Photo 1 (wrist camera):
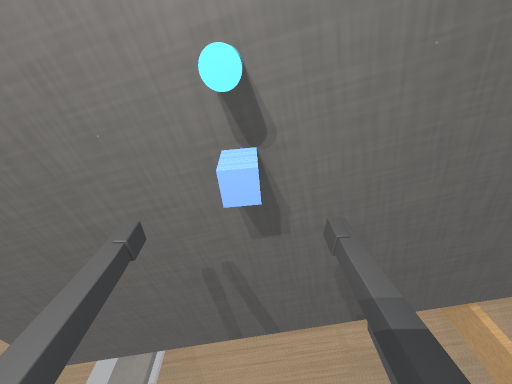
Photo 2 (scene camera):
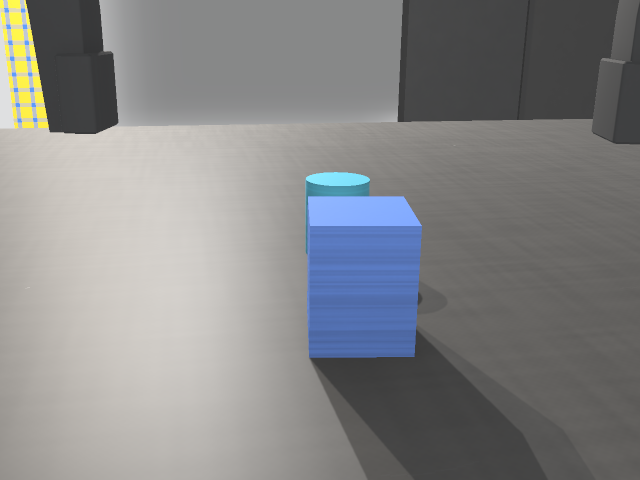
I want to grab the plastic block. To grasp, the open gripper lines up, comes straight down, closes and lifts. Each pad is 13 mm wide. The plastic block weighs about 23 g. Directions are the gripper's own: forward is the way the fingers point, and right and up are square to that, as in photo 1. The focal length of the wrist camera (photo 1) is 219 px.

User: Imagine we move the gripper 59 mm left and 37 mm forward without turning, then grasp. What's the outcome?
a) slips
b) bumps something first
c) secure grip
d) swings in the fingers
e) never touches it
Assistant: b
